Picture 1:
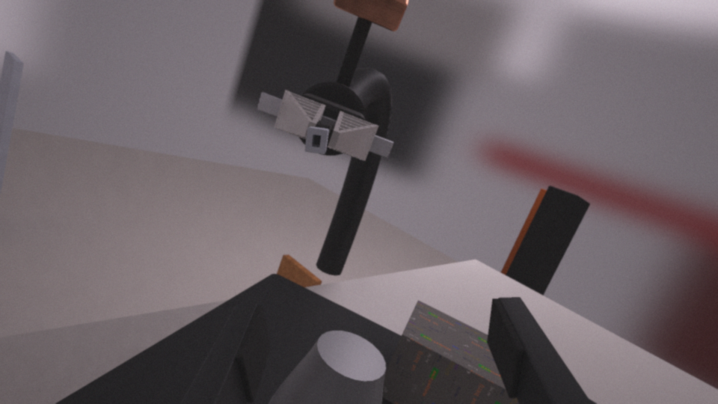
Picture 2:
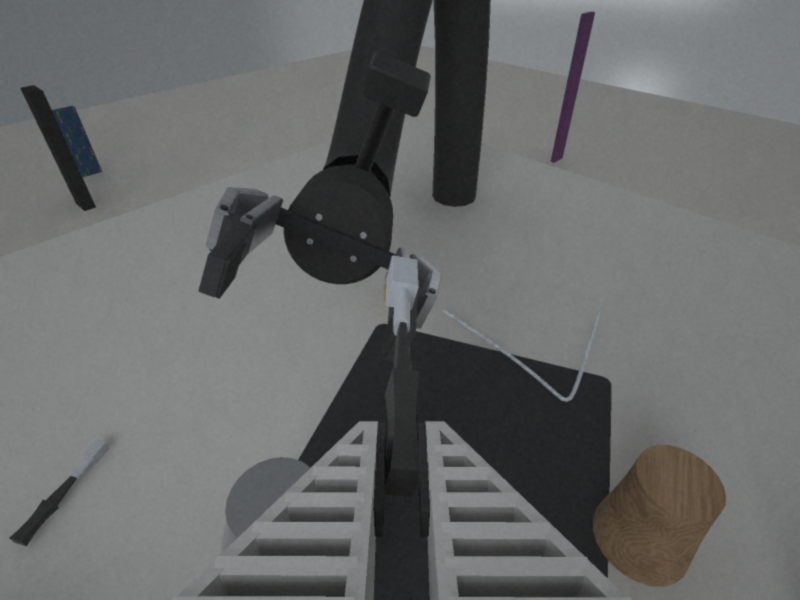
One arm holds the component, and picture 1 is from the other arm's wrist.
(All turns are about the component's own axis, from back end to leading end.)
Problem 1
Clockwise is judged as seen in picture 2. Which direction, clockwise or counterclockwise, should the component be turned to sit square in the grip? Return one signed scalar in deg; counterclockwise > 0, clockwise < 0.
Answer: 12
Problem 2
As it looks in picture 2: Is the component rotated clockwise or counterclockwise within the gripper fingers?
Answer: Clockwise
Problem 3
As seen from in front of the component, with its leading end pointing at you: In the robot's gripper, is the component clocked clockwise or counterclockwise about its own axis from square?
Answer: Counterclockwise
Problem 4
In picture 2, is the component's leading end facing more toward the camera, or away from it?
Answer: Away
